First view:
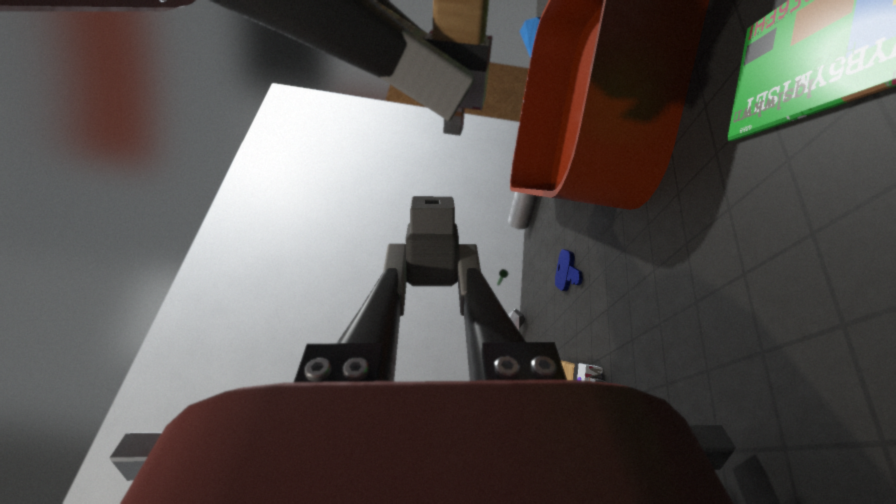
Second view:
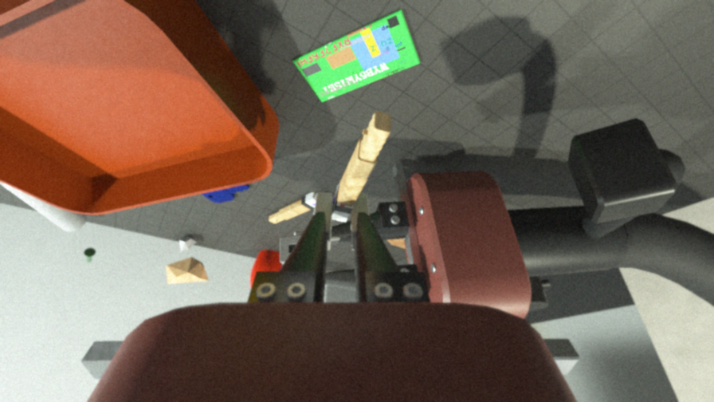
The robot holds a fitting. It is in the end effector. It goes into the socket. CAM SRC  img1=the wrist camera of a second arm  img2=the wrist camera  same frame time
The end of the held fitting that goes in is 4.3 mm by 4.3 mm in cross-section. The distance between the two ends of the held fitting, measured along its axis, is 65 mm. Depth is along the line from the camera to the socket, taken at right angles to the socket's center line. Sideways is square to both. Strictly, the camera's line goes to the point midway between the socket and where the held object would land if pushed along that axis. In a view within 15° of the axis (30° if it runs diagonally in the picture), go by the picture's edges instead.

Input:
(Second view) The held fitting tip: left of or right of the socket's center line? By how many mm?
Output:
right, 27 mm
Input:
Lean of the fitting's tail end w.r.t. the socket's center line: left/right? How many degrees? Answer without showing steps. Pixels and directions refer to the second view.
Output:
right, 19°
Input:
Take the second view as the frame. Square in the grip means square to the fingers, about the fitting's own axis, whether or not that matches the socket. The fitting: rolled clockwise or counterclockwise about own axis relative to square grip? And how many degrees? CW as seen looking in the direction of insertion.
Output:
Can't tell exactly from this view: probably between 30° clockwise and 2° clockwise. I'd look again from closer, or from another side.
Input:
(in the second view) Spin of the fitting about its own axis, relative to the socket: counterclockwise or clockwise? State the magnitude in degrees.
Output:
Unclear from this view: probably between 21° clockwise and 7° counterclockwise. A closer look or another angle would help.
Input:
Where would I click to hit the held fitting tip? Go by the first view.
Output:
(453, 130)
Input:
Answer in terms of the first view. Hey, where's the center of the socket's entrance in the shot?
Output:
(432, 201)
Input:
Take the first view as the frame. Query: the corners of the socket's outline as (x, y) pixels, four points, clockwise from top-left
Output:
(425, 199), (439, 199), (439, 203), (425, 203)
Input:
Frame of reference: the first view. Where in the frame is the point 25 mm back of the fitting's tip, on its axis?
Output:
(460, 13)
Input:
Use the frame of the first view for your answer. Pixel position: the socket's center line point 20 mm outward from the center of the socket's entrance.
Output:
(432, 138)
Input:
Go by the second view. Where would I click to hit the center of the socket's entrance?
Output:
(293, 247)
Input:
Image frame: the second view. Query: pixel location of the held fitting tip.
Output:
(336, 214)
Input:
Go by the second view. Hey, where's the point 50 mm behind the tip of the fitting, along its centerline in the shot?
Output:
(368, 150)
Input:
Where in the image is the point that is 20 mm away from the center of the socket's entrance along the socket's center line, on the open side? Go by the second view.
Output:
(282, 235)
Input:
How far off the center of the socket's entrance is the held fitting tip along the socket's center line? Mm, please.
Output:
26 mm
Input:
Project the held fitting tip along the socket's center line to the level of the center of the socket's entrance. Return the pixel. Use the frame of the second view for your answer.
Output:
(342, 232)
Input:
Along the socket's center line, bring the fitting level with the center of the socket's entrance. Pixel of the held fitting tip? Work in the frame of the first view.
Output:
(451, 231)
